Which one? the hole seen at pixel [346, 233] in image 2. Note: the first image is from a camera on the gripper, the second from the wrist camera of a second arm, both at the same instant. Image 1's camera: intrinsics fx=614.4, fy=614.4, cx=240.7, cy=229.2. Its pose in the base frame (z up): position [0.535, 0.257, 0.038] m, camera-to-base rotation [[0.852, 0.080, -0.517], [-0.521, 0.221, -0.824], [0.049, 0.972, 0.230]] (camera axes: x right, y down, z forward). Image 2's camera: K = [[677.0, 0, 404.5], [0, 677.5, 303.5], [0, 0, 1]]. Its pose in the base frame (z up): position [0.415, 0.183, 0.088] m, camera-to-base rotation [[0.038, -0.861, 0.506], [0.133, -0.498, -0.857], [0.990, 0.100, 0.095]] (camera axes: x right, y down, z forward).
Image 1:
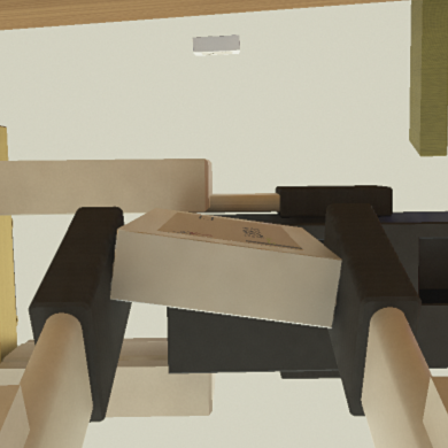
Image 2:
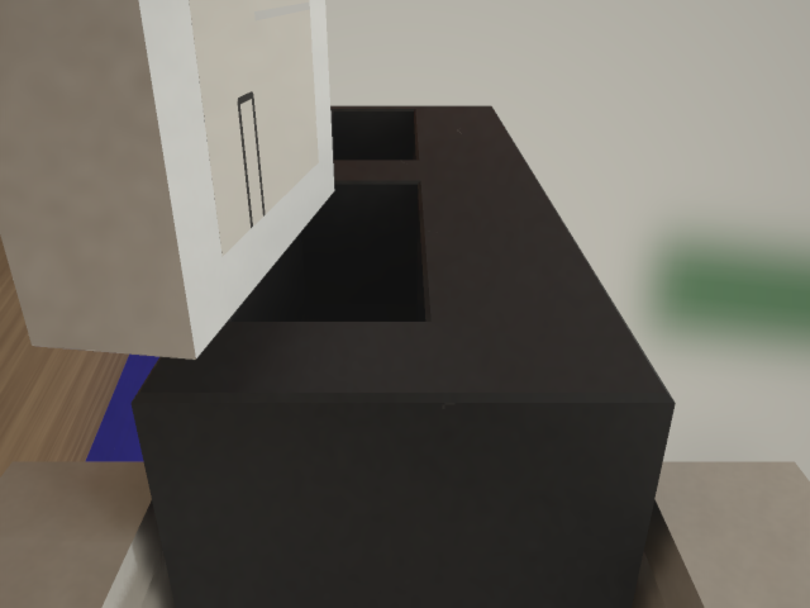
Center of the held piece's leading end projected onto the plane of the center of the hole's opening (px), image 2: [228, 300]
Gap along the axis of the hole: 5.1 mm
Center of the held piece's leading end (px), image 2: [222, 250]
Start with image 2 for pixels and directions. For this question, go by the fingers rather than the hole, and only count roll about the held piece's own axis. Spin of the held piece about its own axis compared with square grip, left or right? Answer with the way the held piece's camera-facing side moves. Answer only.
Left
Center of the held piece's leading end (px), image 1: [225, 240]
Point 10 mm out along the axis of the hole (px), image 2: [342, 149]
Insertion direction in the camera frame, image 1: [-0.03, -0.10, 0.99]
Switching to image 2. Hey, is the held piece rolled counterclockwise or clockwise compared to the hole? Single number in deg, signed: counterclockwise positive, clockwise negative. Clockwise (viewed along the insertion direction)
-9
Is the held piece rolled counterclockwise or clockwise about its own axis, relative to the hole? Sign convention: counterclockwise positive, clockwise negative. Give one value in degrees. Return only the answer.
-9
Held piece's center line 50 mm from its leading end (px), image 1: [226, 273]
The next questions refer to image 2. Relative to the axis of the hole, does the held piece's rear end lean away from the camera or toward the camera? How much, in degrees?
0 deg
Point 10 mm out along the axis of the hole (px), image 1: [297, 280]
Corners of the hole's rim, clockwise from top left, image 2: [297, 181], [417, 181], [425, 319], [229, 319]
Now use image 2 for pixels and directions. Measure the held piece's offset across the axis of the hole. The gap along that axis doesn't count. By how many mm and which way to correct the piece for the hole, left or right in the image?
12.7 mm right
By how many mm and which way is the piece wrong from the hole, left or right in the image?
12.7 mm left
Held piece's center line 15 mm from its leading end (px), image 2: [199, 78]
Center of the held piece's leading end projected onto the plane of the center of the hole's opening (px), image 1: [225, 238]
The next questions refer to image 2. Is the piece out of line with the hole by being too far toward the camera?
Yes
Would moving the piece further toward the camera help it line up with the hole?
No
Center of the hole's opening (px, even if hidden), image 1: [293, 273]
